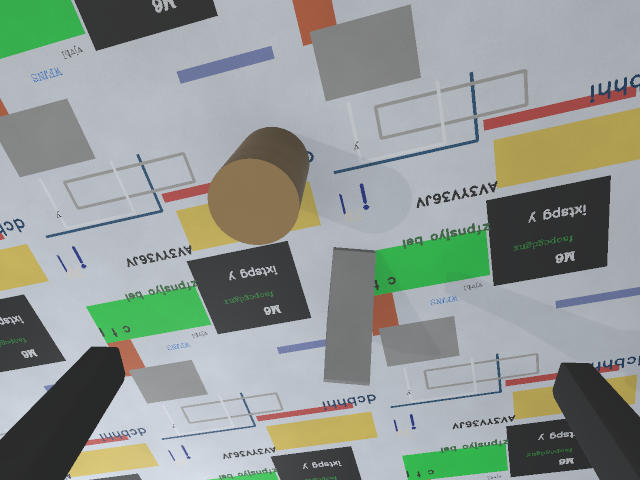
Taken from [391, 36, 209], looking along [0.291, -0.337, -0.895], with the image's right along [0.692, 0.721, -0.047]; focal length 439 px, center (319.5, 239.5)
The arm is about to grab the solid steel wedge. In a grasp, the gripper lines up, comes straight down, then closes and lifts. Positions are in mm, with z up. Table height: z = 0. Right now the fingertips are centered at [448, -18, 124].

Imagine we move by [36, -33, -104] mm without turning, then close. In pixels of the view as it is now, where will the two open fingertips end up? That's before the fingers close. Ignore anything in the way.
[233, 295] and [447, 301]

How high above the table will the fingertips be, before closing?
20 mm

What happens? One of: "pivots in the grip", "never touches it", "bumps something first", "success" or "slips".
success
